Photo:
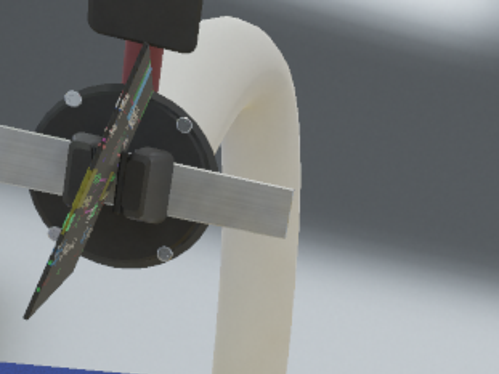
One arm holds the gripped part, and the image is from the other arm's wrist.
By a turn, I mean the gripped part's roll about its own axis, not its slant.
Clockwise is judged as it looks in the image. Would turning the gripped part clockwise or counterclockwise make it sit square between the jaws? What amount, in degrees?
counterclockwise, 15°
